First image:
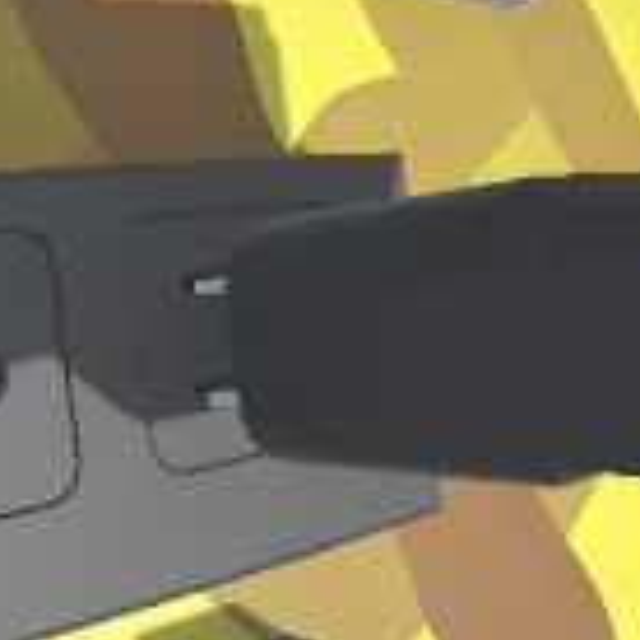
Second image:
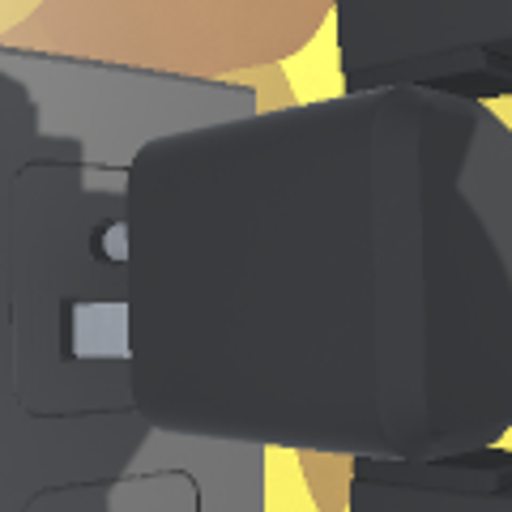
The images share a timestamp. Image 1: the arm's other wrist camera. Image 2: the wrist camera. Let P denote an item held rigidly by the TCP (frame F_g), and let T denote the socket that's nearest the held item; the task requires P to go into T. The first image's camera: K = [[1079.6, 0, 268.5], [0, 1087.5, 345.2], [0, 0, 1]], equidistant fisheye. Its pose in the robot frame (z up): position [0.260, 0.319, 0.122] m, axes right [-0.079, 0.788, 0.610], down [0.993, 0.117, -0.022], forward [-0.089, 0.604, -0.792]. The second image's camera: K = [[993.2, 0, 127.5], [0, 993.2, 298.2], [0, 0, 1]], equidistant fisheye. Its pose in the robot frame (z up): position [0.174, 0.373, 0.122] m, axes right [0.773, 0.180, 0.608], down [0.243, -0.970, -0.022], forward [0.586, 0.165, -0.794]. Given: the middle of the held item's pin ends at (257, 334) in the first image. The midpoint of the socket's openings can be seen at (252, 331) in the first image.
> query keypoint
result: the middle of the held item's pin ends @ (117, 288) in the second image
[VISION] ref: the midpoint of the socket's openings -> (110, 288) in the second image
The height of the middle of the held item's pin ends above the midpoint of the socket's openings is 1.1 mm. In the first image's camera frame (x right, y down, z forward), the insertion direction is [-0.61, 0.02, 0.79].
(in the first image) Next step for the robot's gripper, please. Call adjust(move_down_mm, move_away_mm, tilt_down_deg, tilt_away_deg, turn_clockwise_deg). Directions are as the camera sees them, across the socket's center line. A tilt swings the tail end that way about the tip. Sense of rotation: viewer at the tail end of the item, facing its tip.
adjust(-0.4, 0.0, 0, 0, 0)

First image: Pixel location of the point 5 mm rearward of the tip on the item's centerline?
(283, 333)

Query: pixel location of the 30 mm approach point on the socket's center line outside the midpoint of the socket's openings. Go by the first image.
(434, 321)

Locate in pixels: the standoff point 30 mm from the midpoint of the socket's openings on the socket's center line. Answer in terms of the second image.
(277, 280)

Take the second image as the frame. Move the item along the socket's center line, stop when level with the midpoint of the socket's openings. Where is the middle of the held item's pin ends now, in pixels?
(112, 288)

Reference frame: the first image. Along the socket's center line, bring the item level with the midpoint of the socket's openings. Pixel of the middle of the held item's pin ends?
(252, 334)

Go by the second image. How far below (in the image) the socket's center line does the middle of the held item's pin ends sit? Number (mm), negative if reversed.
0
